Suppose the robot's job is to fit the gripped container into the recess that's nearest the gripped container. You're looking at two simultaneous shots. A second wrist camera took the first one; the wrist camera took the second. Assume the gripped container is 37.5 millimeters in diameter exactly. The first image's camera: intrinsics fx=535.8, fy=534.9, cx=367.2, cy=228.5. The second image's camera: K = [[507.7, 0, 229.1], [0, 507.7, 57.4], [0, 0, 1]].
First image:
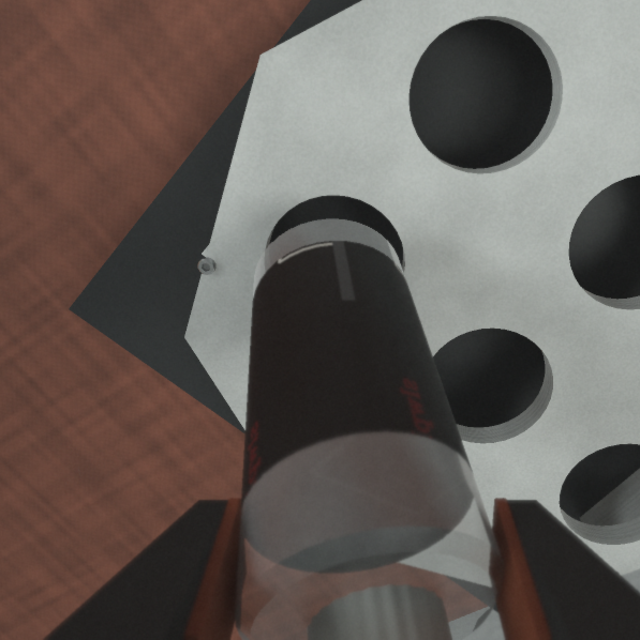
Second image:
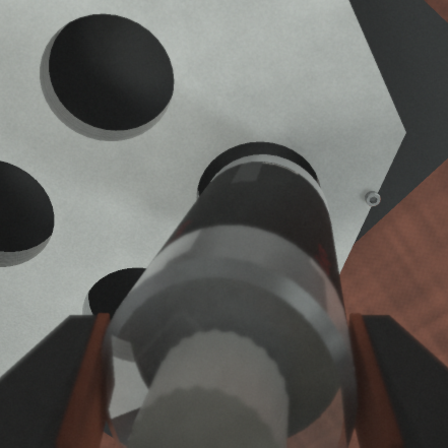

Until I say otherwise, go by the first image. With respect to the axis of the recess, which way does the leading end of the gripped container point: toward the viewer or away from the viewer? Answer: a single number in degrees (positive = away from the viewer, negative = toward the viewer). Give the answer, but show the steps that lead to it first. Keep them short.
Leading end at x=328, y=277
50 mm back along its center line: x=351, y=442
If it were straight, that would be at x=307, y=385
The difference has a component of 57.6 px away from the viewer
At about 4.97 px/mm, that's 57.6 / 4.97 = 11.6 mm
Its tail end leans asin(11.6 / 50) = 13° that way, so its leading end points toward the viewer
=> -13
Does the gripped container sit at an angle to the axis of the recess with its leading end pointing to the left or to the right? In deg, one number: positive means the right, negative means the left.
-11
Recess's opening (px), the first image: x=334, y=263
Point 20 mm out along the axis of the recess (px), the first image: x=329, y=292
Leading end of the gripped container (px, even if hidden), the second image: x=264, y=217
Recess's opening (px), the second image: x=258, y=198
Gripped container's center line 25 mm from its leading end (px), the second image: x=256, y=250
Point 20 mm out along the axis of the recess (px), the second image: x=262, y=238
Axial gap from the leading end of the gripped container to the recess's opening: 10.1 mm
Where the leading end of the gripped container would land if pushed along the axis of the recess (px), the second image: x=262, y=198
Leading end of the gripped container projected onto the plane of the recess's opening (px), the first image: x=330, y=264
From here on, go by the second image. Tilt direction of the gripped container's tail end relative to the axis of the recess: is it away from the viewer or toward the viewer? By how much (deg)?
16° toward
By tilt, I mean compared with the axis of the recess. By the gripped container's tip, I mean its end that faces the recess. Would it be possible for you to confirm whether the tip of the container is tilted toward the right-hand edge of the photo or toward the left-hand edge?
It is tilted toward the right-hand edge.
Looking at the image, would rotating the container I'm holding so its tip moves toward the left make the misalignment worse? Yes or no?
No
